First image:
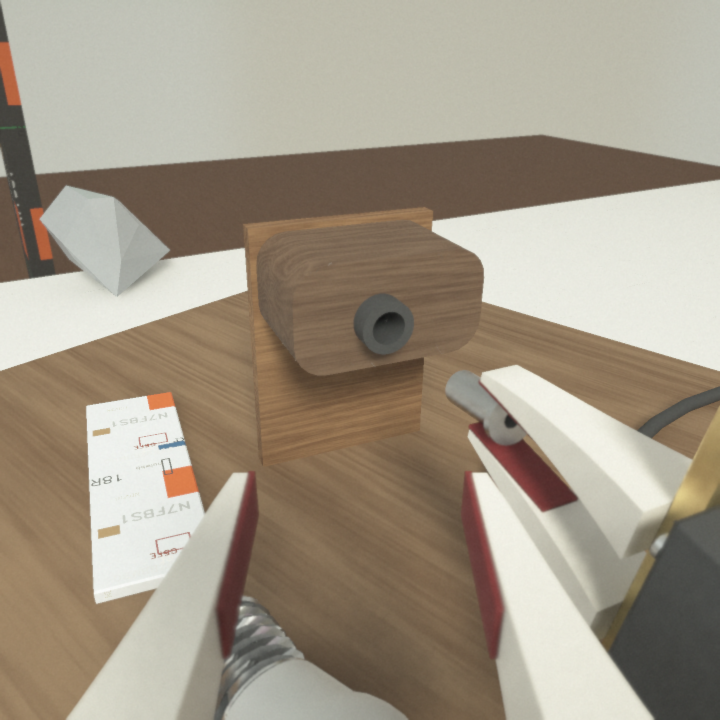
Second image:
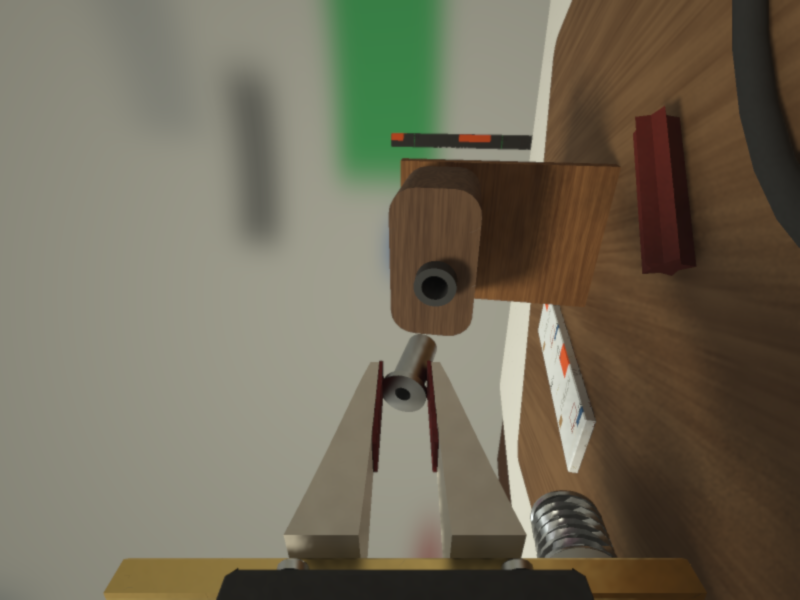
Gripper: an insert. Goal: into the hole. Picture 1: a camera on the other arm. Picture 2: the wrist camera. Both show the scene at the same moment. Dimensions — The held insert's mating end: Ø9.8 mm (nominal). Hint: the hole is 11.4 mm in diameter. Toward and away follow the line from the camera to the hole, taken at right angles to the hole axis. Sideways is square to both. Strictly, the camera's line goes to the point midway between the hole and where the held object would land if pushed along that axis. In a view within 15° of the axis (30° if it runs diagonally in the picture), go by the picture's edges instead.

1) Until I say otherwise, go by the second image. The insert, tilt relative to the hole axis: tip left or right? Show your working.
Tip at (422, 346)
20 mm back along its center line: (405, 387)
If it were straight, that would be at (413, 389)
The difference has a component of 8.4 px left
At about 3.55 px/mm, that's 8.4 / 3.55 = 2.4 mm
Its back end leans asin(2.4 / 20) = 7° that way, so its tip points right
Answer: right
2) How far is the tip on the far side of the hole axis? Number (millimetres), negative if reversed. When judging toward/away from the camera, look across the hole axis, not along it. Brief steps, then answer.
The second image: tip at (422, 346), hole at (434, 288)
The first image: tip at (461, 387), hole at (388, 328)
Let g be the gap along the axis, d the offset away from the second image's camera, and s the offset to the right in the second image
s ≈ -0.1 mm
In the second image it looks 19.5 mm out along the axis: 0.48 g + 0.88 d = 19.5
In the first image it looks 24.9 mm out along the axis: 0.57 g - 0.66 d + 0.49 s = 24.9
Solving: g = 42.6 mm, d = -1.1 mm
Answer: -1.1
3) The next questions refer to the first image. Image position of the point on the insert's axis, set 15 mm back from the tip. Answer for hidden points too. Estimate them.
(493, 407)
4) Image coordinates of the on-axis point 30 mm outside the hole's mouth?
(435, 368)
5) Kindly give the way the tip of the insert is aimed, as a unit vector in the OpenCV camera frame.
[-0.40, -0.30, 0.87]
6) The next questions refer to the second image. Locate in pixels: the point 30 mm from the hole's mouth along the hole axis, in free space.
(426, 327)
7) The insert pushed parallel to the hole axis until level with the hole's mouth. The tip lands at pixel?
(434, 285)
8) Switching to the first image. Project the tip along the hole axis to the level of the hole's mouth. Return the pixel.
(391, 328)
